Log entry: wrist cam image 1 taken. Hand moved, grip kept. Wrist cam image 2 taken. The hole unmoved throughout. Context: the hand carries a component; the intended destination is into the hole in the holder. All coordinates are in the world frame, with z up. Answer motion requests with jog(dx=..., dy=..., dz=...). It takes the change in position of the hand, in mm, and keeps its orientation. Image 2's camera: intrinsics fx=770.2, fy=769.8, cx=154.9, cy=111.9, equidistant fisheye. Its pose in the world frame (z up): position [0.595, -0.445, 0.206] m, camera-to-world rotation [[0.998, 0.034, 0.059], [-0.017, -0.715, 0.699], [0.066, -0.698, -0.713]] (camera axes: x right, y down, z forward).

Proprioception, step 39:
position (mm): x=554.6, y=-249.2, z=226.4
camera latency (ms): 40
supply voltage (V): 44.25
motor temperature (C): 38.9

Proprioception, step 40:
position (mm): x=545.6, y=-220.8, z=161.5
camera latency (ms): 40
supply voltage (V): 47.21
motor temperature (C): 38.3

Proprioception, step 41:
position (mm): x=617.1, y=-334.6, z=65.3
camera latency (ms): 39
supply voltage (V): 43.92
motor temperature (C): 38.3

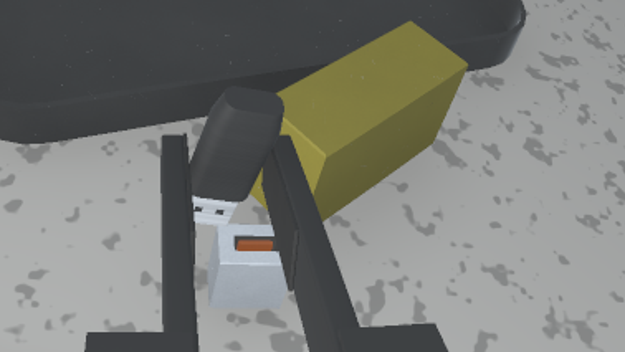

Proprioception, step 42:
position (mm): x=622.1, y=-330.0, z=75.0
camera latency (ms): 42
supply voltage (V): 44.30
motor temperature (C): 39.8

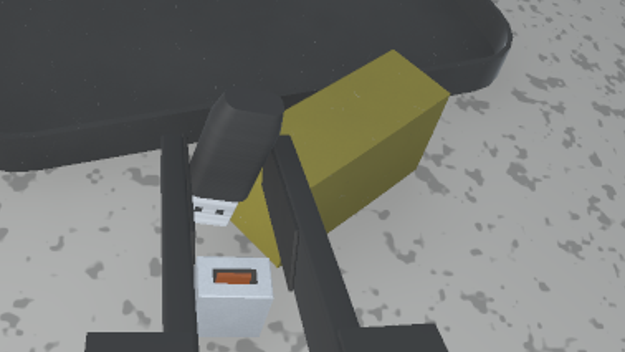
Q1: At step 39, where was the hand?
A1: x=554.6, y=-249.2, z=226.4
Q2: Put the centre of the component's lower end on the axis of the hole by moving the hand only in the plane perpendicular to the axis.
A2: jog(dx=13.3, dy=3.9, dz=0.0)
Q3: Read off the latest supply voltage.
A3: 44.30 V
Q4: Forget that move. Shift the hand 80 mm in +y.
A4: jog(dx=0.0, dy=80.0, dz=0.0)
